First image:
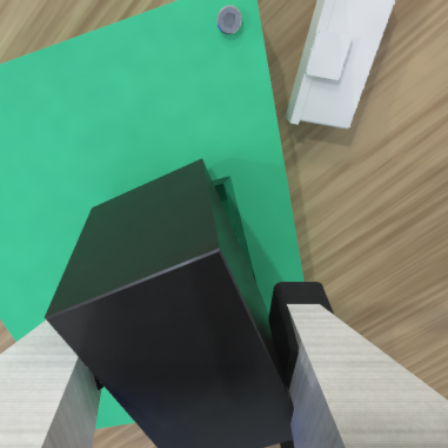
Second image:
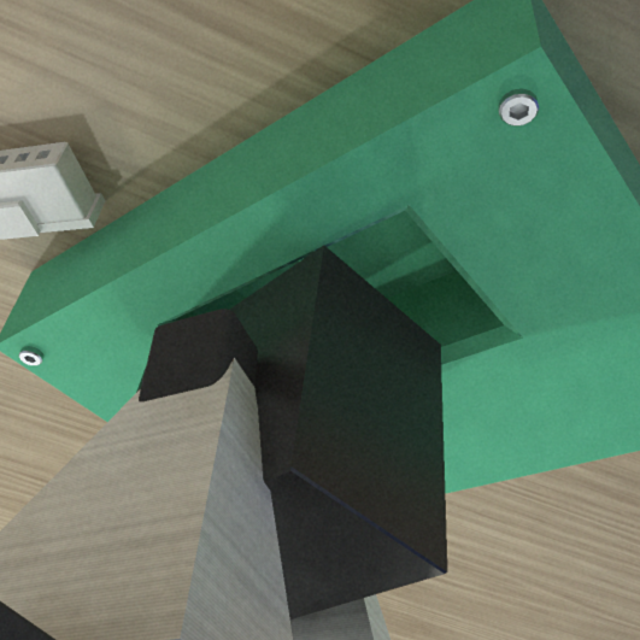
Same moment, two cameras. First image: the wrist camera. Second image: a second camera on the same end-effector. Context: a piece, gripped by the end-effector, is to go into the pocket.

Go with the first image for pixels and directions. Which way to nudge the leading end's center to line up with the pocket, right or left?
Right

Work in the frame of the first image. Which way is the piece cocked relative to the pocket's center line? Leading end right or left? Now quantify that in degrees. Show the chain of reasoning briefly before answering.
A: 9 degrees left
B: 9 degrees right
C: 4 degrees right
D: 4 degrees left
Leading end at (187, 262)
30 mm back along its center line: (192, 351)
If it were straight, that would be at (180, 349)
The difference has a component of 12.3 px right
At about 5.58 px/mm, that's 12.3 / 5.58 = 2.2 mm
Its back end leans asin(2.2 / 30) = 4° that way, so its leading end points left
Final answer: D

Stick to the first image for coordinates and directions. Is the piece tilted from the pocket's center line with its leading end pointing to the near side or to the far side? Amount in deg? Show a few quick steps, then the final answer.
If it were straight, the piece would be seen about 31° from end-on
It's seen about 32° from end-on
Its back end leans 32 - 31 = 1° to the far side, so its leading end points to the near side
Final answer: 1 degree to the near side

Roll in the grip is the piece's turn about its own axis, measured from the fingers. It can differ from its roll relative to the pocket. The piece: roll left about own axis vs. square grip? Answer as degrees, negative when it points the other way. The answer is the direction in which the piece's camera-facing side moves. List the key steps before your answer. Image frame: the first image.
Across its leading end, its midline runs from (139, 281) to (238, 242)
Square in the fingers, that would run from (133, 263) to (241, 261)
So it's rolled about 24° left
Final answer: 24

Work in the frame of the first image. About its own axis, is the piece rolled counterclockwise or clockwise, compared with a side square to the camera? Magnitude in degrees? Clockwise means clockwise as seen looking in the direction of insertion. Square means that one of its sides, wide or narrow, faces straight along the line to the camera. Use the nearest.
22 degrees counterclockwise

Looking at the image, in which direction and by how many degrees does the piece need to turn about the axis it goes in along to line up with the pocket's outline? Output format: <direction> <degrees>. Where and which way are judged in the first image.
clockwise 8

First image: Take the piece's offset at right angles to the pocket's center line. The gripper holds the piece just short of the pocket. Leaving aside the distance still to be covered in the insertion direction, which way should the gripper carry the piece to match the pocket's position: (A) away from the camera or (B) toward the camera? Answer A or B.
A

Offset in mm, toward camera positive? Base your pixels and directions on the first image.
8.4 mm
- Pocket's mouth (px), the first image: (190, 284)
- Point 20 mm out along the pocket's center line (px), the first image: (187, 335)
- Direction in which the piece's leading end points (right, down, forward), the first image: [-0.04, -0.55, 0.84]
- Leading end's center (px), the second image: (284, 354)
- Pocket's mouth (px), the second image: (331, 331)
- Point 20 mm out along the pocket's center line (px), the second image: (320, 436)
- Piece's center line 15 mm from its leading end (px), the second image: (271, 428)
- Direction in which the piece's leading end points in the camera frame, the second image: [0.15, -0.65, 0.74]
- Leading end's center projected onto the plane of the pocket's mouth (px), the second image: (286, 340)
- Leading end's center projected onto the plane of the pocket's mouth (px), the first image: (188, 256)
